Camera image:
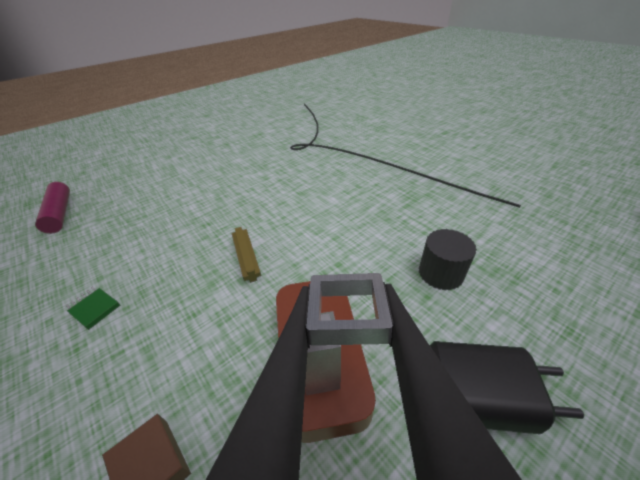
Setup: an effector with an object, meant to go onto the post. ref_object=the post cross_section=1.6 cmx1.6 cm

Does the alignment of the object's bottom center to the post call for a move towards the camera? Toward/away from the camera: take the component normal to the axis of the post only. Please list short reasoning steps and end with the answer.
Bottom at (347, 314), post at (316, 328)
Gap along the axis ≈ 18.1 mm
Pushed straight on, it lands at (346, 342)
Its miss has a component of 14.1 px towards the camera
Scale that way ≈ 2.39 px/mm
Offset = 14.1 / 2.39 = 5.9 mm
Answer: No
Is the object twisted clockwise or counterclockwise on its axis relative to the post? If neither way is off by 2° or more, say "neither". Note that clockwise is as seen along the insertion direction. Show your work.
Across its bottom, its midline runs from (310, 315) to (385, 313)
Matched to the post, that would run from (310, 320) to (383, 308)
So it's rolled about 10° clockwise
Answer: Clockwise
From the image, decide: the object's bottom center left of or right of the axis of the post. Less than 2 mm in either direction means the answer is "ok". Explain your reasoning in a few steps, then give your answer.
Bottom at (347, 314), post at (316, 328)
Gap along the axis ≈ 18.1 mm
Pushed straight on, it lands at (346, 342)
Its miss has a component of 29.6 px right
Scale that way ≈ 2.64 px/mm
Offset = 29.6 / 2.64 = 11.2 mm
Answer: Right
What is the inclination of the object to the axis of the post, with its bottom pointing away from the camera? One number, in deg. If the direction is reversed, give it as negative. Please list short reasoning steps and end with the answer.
Bottom at (347, 314)
10 mm back along its center line: (347, 291)
If it were straight, that would be at (348, 296)
The difference has a component of 4.5 px away from the camera
At about 2.6 px/mm, that's 4.5 / 2.6 = 1.7 mm
Its upper end leans asin(1.7 / 10) = 10° that way, so its bottom points towards the camera
Answer: -10
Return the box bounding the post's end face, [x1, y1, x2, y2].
[299, 313, 334, 345]
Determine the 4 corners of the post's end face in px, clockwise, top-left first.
(299, 317), (329, 313), (334, 340), (303, 345)
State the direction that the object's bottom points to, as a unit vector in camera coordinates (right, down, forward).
[0.07, 0.84, 0.54]
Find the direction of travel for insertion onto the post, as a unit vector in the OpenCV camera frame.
[0.04, 0.73, 0.68]
